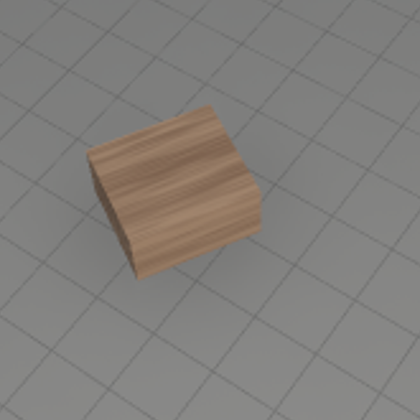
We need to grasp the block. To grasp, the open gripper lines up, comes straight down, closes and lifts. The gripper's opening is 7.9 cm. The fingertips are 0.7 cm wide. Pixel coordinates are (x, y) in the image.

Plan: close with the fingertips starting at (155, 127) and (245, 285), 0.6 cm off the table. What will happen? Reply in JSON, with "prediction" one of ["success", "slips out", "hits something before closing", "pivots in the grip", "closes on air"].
{"prediction": "success"}
